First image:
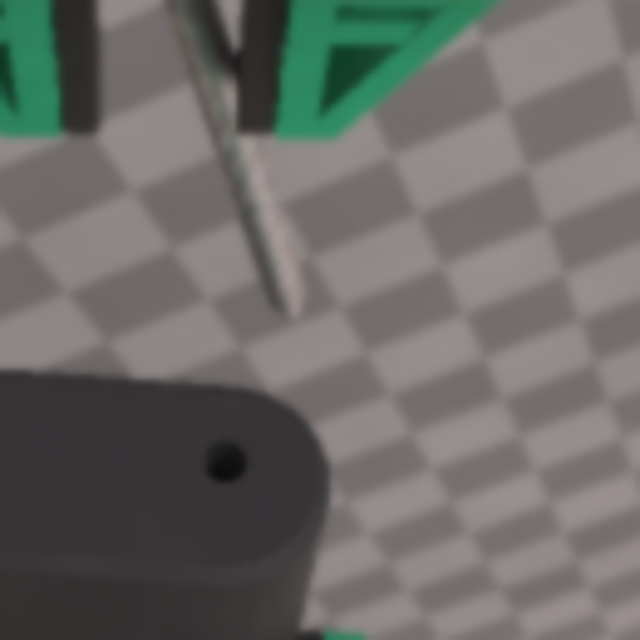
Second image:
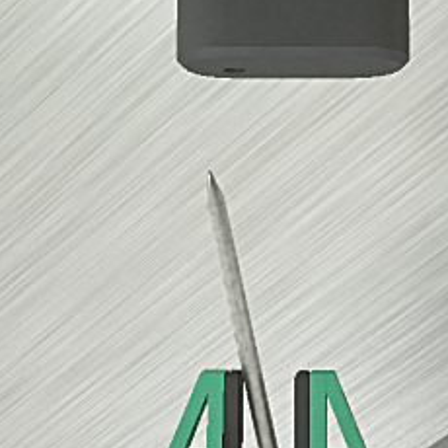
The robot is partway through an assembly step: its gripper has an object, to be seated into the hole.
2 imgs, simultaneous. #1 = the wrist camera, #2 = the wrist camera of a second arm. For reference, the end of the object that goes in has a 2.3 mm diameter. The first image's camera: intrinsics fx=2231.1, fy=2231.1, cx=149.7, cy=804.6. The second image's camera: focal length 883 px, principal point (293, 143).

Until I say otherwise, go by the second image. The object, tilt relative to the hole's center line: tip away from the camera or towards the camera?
towards

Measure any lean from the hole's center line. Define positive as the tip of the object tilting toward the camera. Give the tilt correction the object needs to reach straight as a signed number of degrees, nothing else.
-2

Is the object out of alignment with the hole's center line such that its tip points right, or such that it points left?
left

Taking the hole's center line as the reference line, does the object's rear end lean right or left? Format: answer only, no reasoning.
right

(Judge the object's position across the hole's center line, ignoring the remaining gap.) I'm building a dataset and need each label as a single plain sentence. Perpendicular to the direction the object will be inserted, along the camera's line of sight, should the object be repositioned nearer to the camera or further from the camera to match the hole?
It should be repositioned nearer to the camera.

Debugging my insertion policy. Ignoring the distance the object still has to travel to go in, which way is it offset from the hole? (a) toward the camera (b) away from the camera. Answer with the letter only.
b

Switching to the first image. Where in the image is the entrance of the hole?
(225, 462)

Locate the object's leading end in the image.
(293, 320)

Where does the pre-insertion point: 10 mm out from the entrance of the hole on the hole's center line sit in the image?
(230, 397)

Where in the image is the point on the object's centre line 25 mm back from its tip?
(208, 55)

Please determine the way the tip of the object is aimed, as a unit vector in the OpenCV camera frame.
[0.21, 0.27, 0.94]

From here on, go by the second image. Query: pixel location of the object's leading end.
(208, 170)

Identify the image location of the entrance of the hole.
(233, 70)

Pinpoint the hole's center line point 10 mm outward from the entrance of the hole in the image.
(233, 157)

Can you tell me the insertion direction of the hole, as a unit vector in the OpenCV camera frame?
[0.00, -0.99, 0.14]

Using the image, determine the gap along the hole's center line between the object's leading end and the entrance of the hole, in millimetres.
11.0 mm

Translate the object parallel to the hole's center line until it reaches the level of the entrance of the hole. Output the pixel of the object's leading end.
(210, 78)

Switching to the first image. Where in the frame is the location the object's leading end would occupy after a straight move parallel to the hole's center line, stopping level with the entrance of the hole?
(282, 396)
